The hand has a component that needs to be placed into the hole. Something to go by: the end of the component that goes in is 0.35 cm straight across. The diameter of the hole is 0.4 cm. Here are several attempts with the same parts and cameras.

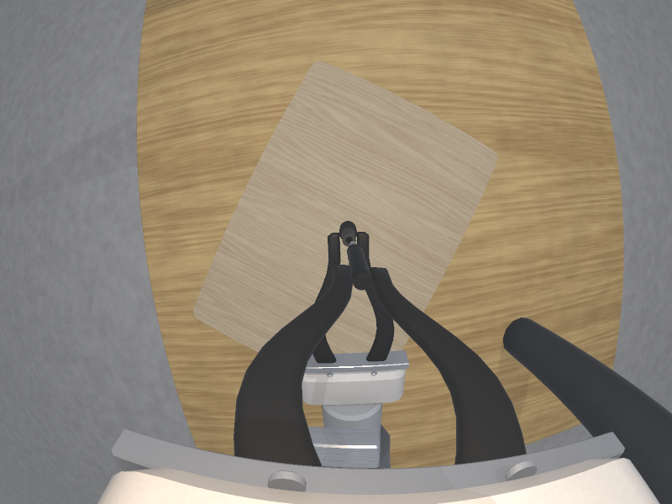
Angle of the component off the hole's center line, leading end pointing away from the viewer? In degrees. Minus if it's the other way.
-1
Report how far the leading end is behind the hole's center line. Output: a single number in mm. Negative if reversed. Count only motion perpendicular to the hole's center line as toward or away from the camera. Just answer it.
0.4
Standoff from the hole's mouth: 6.7 mm

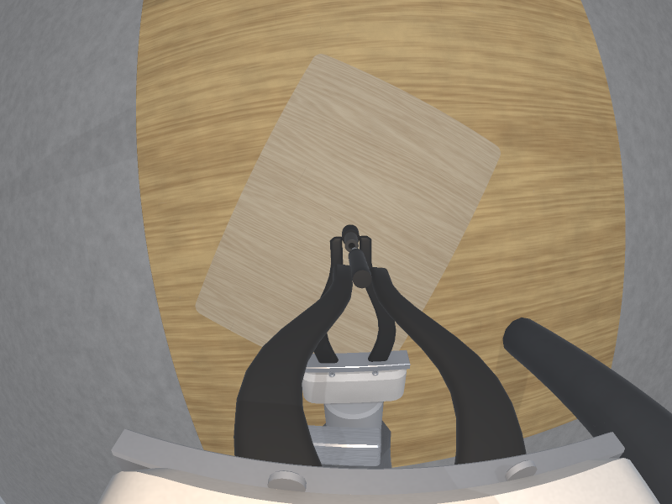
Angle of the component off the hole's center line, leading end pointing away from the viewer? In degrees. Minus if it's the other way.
7
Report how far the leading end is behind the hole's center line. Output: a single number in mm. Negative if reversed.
0.8
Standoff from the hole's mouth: 5.5 mm

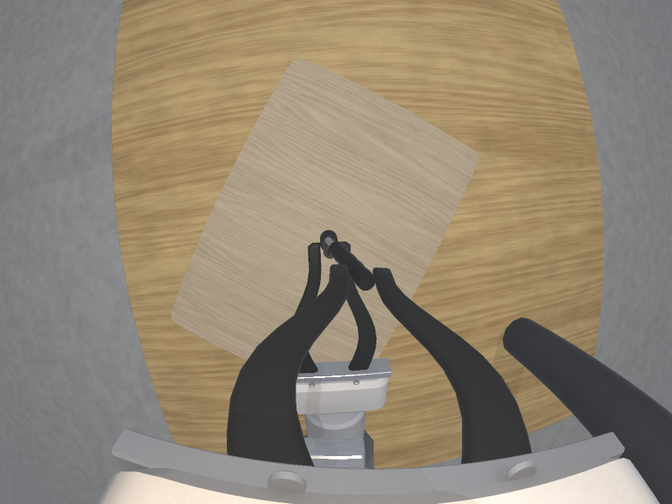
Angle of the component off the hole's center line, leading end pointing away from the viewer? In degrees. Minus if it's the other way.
-5
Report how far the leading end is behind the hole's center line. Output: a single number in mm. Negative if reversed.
-7.4
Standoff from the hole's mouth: 0.6 mm

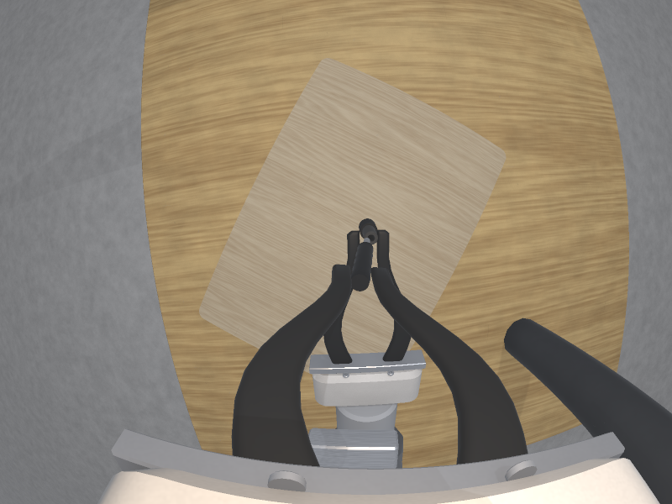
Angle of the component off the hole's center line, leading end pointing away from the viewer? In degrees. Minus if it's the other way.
0
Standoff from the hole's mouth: 2.9 mm
